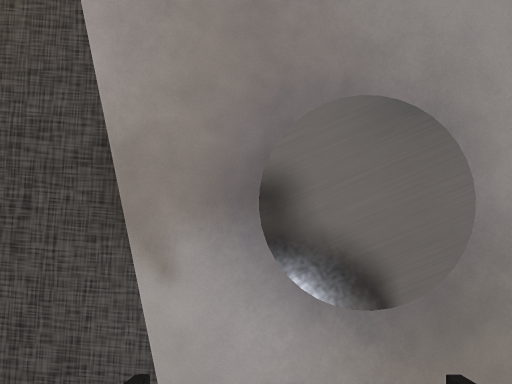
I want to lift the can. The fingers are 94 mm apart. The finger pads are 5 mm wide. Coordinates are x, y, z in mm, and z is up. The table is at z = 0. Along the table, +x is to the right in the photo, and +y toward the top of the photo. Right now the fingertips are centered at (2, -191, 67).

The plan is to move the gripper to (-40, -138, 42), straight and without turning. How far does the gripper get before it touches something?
All the way

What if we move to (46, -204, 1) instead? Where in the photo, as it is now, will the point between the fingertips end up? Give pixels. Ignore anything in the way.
(378, 348)
